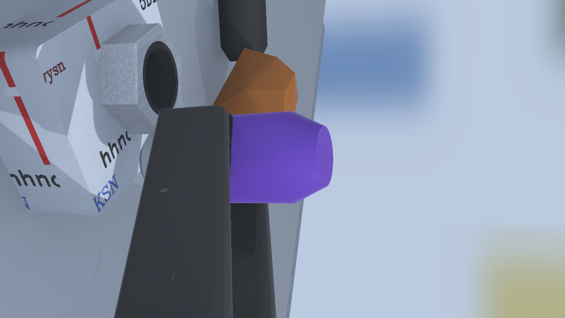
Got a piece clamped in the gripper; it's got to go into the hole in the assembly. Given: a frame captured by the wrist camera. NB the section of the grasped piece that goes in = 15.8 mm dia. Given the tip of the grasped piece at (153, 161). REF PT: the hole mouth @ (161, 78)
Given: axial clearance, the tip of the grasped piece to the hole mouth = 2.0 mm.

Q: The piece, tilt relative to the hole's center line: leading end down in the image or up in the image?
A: Down
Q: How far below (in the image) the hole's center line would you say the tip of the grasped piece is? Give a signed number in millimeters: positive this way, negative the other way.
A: 20
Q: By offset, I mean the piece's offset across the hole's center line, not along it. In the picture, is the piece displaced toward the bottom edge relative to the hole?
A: Yes
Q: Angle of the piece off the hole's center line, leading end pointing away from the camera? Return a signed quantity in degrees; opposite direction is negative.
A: 7
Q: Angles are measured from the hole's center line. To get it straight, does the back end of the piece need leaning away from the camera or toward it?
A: Away from the camera
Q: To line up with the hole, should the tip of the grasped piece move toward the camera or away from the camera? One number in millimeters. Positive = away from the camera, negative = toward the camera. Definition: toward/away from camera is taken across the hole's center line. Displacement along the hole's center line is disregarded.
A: 9
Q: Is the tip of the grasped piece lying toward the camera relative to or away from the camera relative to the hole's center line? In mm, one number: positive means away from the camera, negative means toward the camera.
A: -9
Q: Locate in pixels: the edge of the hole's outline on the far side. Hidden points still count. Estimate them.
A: (175, 81)
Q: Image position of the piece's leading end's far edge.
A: (166, 159)
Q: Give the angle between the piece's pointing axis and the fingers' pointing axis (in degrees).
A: 86
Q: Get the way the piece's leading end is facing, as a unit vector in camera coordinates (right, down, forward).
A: [-0.94, 0.03, 0.35]
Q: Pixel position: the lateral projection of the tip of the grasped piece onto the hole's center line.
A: (168, 78)
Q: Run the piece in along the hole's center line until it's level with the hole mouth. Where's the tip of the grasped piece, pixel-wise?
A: (146, 161)
